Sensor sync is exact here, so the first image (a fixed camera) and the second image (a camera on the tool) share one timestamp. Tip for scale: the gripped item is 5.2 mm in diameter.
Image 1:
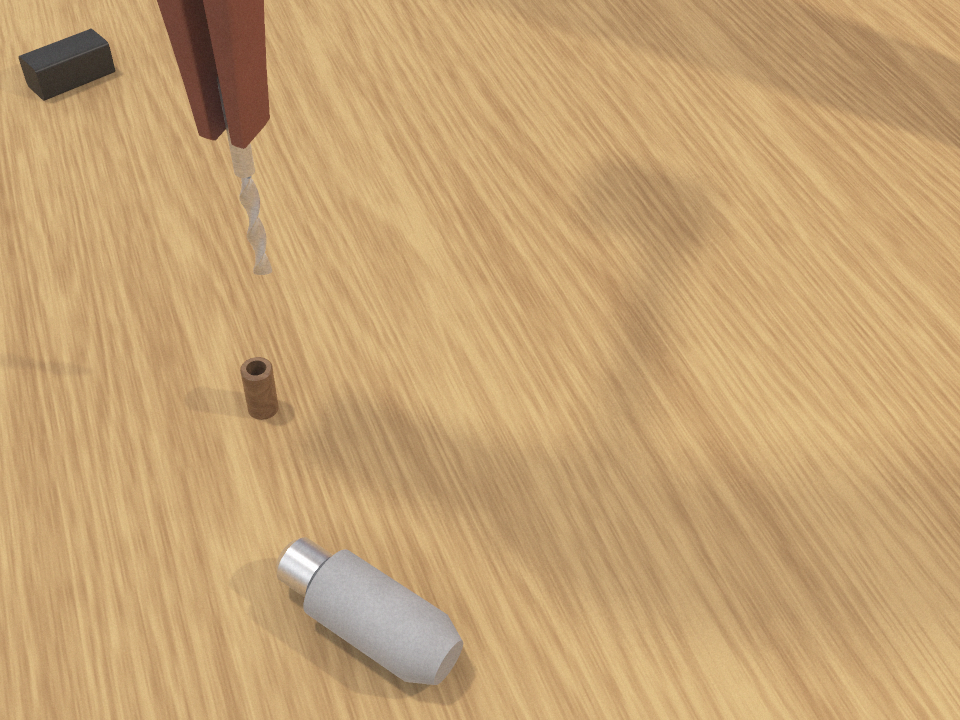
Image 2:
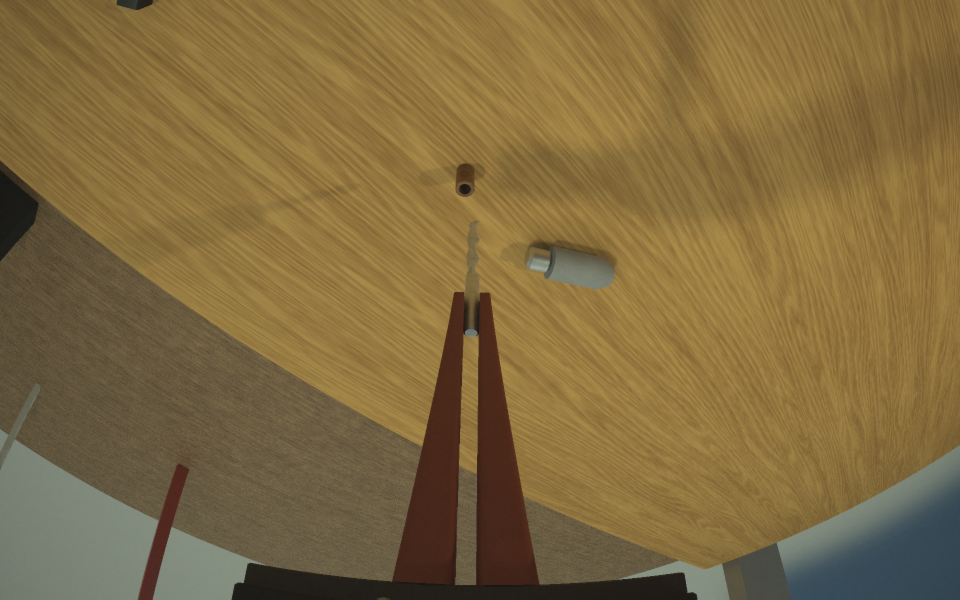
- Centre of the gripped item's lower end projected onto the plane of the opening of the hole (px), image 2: [473, 181]
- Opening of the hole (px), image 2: [464, 189]
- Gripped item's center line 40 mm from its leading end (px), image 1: [241, 155]
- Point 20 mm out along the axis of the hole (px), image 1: [248, 321]
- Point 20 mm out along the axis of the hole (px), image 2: [464, 210]
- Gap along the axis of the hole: 37.3 mm
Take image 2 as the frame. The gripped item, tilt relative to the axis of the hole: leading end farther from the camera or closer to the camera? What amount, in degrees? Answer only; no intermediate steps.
Closer, 0.8°
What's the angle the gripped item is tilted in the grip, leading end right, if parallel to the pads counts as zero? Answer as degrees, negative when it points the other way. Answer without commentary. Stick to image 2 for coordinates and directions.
0.0
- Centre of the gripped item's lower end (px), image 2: [473, 223]
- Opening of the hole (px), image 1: [256, 367]
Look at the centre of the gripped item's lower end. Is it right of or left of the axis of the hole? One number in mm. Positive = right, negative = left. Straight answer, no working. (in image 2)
4.4
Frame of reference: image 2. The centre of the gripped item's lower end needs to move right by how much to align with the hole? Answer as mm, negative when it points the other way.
-4.4
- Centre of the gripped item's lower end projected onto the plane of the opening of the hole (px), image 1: [276, 361]
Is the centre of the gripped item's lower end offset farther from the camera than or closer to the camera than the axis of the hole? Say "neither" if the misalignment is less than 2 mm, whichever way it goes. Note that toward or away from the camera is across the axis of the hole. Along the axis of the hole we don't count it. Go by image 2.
Closer
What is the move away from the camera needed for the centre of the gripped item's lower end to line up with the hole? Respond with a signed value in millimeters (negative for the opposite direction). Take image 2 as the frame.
4.5
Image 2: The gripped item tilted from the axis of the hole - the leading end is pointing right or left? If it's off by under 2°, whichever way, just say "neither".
neither
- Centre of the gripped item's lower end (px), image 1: [262, 272]
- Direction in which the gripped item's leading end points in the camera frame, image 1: [-0.02, 0.66, 0.75]
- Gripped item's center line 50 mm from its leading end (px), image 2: [471, 305]
